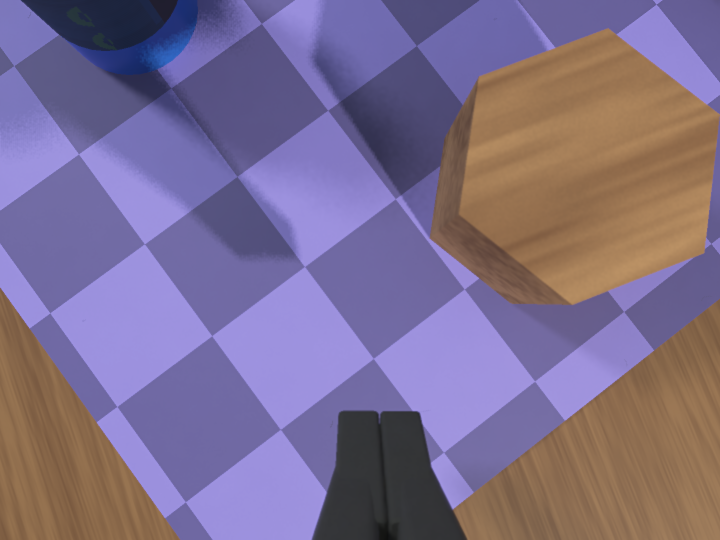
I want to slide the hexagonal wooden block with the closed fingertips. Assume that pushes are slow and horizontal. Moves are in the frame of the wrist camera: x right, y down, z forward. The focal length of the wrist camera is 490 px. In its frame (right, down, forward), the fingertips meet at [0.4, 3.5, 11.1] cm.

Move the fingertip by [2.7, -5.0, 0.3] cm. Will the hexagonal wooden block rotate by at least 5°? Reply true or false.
true

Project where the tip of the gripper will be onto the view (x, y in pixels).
[494, 207]

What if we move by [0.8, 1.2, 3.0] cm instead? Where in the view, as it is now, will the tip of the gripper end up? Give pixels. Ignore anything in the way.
[401, 432]
